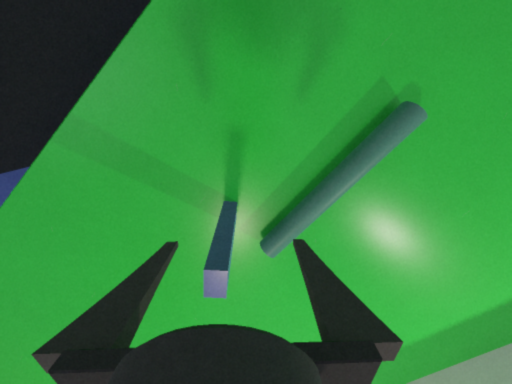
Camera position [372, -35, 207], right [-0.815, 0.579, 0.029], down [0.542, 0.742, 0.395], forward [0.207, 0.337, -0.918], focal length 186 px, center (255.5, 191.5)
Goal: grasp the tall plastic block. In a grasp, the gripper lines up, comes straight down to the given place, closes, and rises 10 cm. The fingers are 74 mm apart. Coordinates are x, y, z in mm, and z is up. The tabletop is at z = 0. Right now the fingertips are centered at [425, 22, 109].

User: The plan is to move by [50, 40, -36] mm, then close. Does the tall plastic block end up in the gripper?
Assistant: No
